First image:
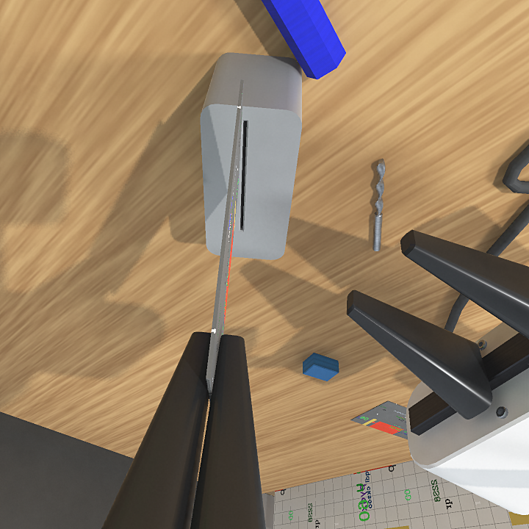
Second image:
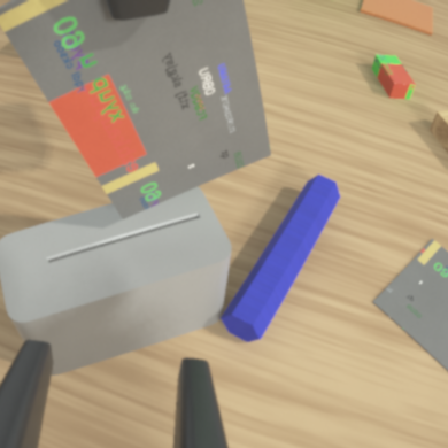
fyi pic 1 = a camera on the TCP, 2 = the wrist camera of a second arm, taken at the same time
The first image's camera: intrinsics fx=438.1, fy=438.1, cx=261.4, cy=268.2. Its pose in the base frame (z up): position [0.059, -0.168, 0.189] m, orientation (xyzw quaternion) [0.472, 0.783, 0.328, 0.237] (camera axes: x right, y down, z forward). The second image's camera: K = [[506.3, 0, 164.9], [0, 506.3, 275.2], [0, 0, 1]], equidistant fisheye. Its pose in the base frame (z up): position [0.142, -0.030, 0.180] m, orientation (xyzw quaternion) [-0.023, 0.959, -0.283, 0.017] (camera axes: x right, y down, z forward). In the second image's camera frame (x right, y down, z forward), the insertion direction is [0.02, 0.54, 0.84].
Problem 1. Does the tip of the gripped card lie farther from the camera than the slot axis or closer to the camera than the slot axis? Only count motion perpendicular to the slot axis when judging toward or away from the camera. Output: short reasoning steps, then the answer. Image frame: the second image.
The second image: tip at (197, 186), slot at (124, 237)
The first image: tip at (239, 144), slot at (242, 182)
Let g be the gap along the axis, d the offset away from the second image's camera, and s the offset to the right in the second image
s ≈ 25.2 mm
In the second image it looks 13.4 mm out along the axis: 0.61 g + 0.79 d - 0.09 s = 13.4
In the first image it looks -3.1 mm across the axis (right is positive): -0.98 d + 0.21 s = -3.1
Solving: g = 14.6 mm, d = 8.6 mm
Answer: Farther
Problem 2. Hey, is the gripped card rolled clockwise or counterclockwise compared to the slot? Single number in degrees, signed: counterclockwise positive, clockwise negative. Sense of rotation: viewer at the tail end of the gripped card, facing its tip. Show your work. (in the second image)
Across its tip, its midline runs from (126, 217) to (267, 156)
Matched to the slot, that would run from (127, 219) to (266, 154)
So it's rolled about 2° clockwise
Answer: -2
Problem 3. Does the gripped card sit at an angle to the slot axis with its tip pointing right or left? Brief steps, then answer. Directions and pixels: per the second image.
Tip at (197, 186)
50 mm back along its center line: (154, 74)
If it were straight, that would be at (201, 57)
The difference has a component of 48.4 px left
At about 3.88 px/mm, that's 48.4 / 3.88 = 12.5 mm
Its tail end leans asin(12.5 / 50) = 14° that way, so its tip points right
Answer: Right
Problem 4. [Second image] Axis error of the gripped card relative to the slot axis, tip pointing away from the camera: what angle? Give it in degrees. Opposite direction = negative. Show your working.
If it were straight, the gripped card would be seen about 43° from end-on
It's seen about 38° from end-on
Its tail end leans 43 - 38 = 5° closer to the camera, so its tip points farther from the camera
Answer: 5
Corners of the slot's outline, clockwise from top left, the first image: (243, 124), (246, 124), (242, 229), (239, 229)
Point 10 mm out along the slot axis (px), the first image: (240, 197)
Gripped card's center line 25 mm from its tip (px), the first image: (232, 205)
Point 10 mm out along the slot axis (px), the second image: (121, 218)
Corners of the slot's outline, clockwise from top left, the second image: (50, 257), (194, 215), (196, 217), (51, 260)
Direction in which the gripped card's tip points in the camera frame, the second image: [0.26, 0.43, 0.86]
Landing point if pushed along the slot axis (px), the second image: (195, 214)
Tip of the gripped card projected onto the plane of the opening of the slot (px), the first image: (243, 122)
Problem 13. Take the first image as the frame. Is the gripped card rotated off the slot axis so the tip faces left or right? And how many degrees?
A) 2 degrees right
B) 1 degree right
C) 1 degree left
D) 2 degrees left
D
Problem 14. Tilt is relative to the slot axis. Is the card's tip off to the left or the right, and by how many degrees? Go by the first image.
The left, 2°
